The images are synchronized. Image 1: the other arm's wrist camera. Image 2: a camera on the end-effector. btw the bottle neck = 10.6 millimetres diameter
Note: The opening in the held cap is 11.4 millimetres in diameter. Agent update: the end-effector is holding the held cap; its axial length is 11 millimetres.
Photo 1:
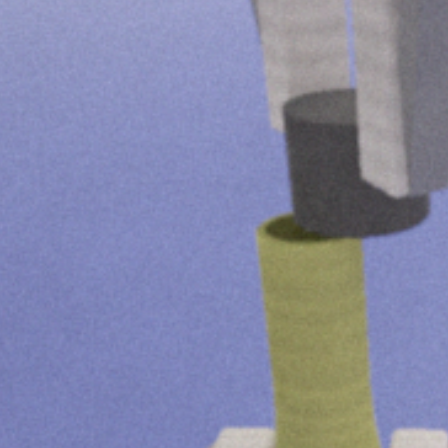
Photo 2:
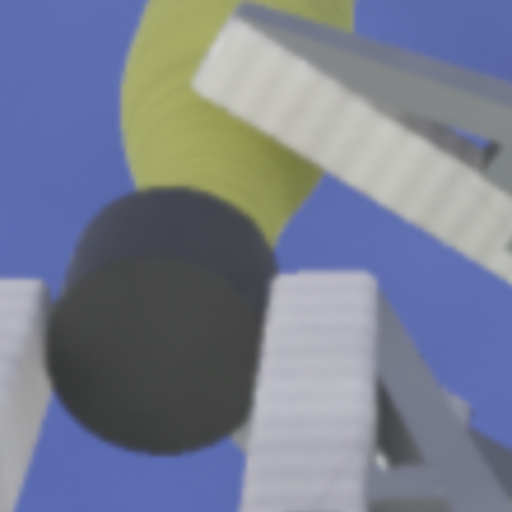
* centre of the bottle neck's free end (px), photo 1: [309, 227]
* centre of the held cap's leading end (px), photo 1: [362, 214]
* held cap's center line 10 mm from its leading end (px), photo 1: [355, 115]
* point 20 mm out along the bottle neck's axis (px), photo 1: [291, 13]
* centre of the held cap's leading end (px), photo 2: [175, 280]
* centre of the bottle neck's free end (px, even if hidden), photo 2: [181, 356]
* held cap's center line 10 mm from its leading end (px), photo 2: [158, 351]
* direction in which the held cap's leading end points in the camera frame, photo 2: [0.01, -0.47, 0.88]
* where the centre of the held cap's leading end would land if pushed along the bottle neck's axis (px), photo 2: [176, 278]
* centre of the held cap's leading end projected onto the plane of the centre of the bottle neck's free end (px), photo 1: [362, 217]
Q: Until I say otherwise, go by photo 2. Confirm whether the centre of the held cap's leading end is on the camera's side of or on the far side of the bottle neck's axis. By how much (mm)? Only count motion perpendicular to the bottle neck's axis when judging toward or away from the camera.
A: 5.8 mm to the camera's side
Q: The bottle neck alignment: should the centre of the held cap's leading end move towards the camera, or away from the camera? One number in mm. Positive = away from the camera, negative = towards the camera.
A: 5.8
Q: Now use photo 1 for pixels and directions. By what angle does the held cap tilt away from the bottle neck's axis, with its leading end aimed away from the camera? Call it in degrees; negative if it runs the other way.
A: -0.2
